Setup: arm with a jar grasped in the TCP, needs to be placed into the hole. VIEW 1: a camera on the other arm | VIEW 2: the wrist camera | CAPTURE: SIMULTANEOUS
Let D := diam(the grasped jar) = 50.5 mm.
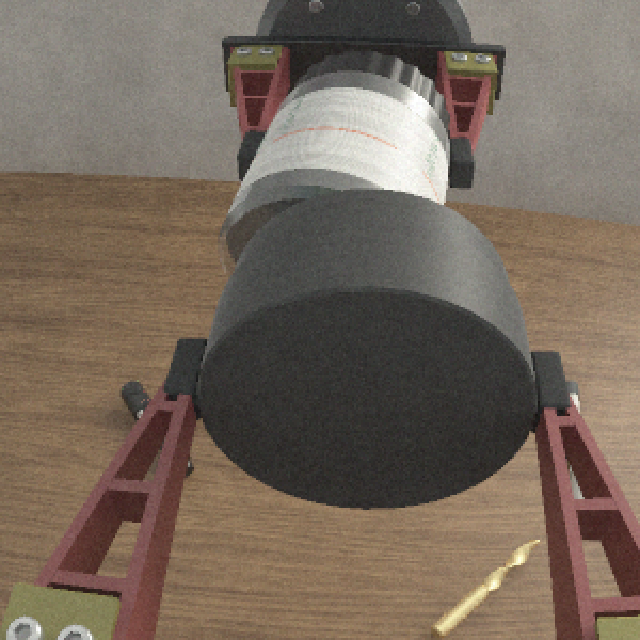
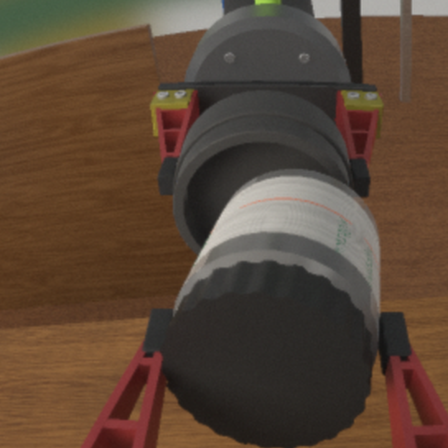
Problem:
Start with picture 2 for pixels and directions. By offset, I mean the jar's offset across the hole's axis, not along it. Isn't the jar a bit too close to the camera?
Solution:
No
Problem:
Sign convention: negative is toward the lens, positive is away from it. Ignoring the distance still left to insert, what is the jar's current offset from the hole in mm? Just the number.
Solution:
2.5
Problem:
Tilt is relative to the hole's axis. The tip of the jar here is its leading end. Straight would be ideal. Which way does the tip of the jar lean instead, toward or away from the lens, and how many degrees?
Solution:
Away from the lens, 7.7°
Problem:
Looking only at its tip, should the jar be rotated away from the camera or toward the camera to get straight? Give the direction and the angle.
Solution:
Toward the camera, 7.7°
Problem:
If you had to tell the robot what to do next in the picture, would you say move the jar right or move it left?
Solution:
I'd say move it left.
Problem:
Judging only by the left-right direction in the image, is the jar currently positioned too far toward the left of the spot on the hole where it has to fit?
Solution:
No
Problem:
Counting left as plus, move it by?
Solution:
11.8 mm
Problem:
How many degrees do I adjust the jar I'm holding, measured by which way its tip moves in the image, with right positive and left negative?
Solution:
-8.6°
